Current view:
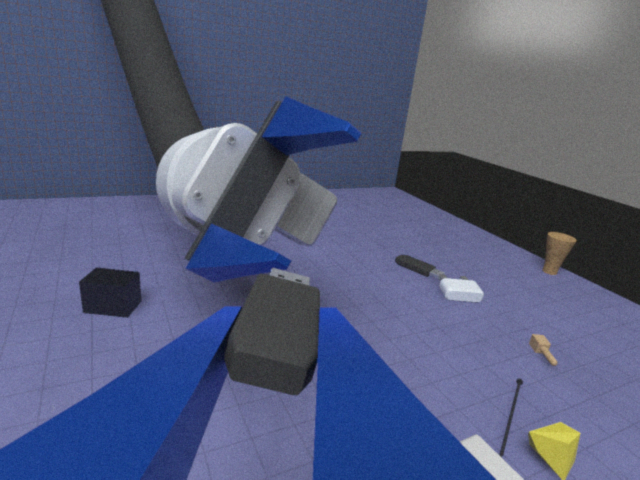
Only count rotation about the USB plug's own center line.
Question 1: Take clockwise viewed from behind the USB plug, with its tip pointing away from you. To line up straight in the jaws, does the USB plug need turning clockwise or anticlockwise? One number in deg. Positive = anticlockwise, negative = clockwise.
+15
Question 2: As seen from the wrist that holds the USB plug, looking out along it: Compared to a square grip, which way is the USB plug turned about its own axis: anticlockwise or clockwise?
clockwise
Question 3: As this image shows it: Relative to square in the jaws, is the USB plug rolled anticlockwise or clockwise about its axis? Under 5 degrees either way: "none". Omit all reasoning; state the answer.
clockwise
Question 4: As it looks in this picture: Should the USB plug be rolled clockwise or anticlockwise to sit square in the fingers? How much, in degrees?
anticlockwise, 15 degrees
